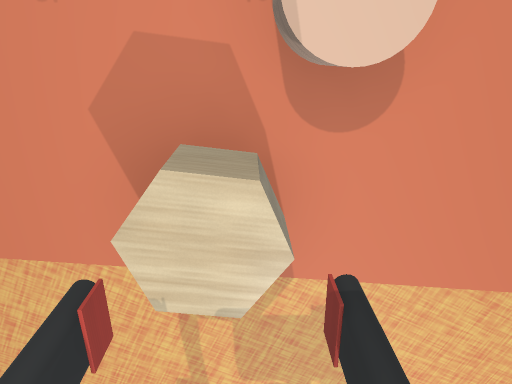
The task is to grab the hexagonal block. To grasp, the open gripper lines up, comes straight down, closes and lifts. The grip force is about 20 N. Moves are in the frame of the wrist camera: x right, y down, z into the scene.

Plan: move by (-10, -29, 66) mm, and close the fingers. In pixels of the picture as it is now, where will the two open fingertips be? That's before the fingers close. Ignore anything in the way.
(145, 203) and (278, 201)

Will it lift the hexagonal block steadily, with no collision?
No.

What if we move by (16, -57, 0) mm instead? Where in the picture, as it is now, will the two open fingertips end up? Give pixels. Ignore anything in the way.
(161, 119) and (377, 117)

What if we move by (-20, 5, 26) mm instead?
(85, 297) and (259, 293)

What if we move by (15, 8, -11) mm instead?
(146, 350) and (387, 344)

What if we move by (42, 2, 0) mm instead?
(246, 315) and (461, 310)
